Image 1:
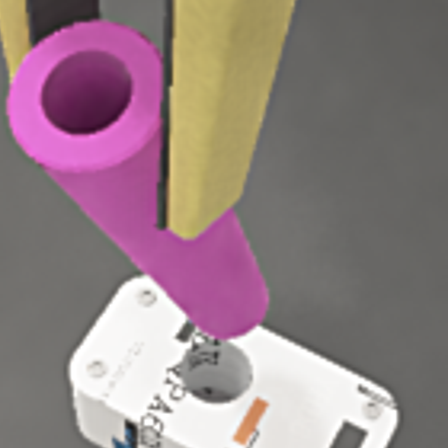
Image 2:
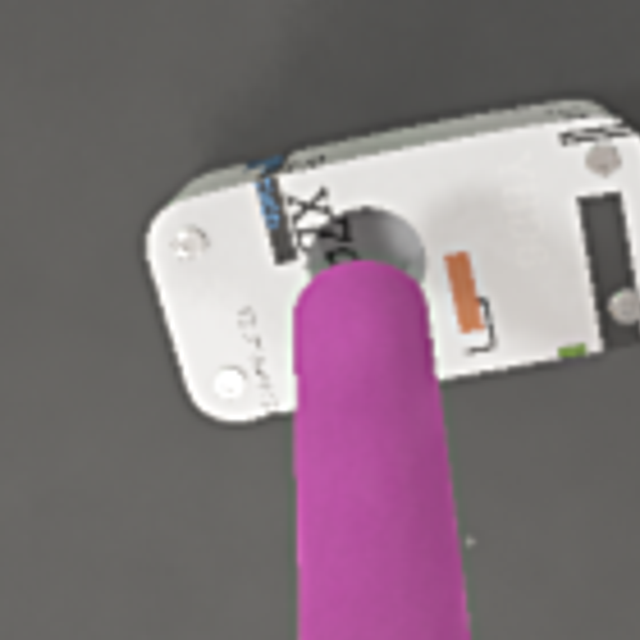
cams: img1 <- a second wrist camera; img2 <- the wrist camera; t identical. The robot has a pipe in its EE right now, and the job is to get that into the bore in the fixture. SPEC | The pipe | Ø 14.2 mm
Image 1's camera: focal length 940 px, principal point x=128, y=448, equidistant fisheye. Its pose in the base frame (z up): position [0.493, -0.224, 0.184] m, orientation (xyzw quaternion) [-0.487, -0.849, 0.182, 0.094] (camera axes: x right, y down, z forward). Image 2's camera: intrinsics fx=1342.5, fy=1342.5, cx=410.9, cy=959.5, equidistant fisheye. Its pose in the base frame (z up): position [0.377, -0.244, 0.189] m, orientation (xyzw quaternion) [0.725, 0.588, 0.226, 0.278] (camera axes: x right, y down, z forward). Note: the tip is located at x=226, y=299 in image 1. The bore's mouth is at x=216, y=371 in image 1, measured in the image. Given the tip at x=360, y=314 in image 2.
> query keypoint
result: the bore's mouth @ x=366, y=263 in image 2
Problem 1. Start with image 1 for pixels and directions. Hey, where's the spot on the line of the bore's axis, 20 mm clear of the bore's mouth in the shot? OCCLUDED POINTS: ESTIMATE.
x=223, y=317
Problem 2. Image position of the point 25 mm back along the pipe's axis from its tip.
x=203, y=264
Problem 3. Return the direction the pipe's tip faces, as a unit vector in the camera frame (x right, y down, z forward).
[0.24, 0.05, 0.97]
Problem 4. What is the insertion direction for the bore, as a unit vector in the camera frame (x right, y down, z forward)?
[0.02, 0.40, 0.92]
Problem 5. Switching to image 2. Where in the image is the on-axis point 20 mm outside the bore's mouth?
x=361, y=301
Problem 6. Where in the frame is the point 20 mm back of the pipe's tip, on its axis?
x=370, y=442
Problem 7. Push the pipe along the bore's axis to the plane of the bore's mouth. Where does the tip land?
x=368, y=263
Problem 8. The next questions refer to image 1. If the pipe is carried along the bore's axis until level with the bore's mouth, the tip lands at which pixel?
x=216, y=371
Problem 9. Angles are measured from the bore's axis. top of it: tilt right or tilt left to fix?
right
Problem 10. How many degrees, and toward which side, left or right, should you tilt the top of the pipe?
9 degrees, right
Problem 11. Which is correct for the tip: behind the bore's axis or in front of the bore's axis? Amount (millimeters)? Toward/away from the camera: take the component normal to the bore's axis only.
0 mm
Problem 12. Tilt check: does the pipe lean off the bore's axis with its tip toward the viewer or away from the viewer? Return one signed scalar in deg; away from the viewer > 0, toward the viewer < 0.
22
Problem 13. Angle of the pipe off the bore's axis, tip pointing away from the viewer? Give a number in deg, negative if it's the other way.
22
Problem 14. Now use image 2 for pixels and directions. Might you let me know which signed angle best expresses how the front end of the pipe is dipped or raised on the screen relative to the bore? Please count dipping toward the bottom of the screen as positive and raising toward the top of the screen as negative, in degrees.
-24°
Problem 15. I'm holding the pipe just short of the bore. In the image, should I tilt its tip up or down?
Down
